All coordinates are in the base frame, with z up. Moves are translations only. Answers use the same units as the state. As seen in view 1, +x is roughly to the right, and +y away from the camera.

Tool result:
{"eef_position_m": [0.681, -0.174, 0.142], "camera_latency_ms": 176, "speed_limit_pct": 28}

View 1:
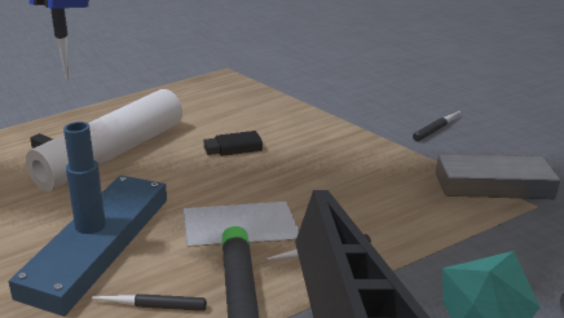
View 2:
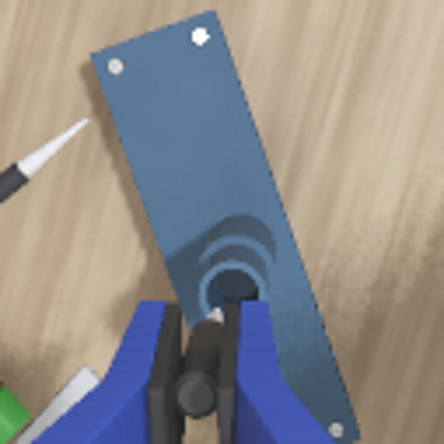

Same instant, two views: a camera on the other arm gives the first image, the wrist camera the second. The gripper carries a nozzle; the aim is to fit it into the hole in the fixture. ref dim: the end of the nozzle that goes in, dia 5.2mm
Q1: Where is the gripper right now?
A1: [0.681, -0.174, 0.142]

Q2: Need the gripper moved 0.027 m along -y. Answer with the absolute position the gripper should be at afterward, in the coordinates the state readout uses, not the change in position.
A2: [0.681, -0.201, 0.142]

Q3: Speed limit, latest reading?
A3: 28%
